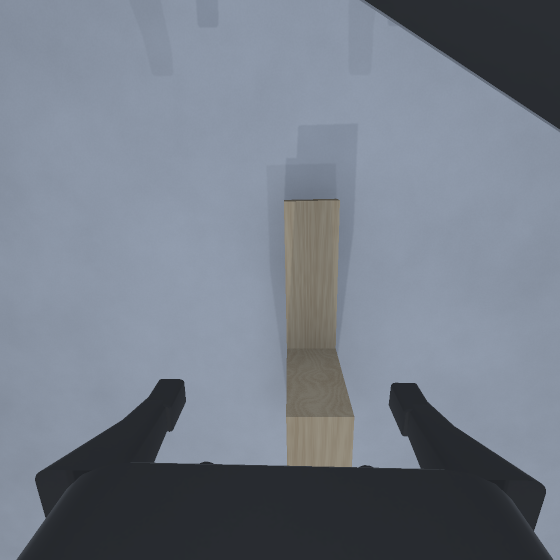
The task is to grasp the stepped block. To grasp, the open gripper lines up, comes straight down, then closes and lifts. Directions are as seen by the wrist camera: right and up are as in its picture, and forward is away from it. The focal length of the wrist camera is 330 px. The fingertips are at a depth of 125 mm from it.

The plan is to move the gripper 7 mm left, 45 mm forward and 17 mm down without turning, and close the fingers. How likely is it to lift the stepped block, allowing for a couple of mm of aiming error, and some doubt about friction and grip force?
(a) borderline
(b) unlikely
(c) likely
a

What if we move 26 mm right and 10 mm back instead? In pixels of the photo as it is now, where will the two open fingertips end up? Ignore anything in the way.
[251, 401] and [475, 405]

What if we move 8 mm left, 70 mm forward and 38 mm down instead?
[205, 414] and [335, 417]

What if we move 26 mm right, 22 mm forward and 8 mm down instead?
[256, 392] and [431, 395]
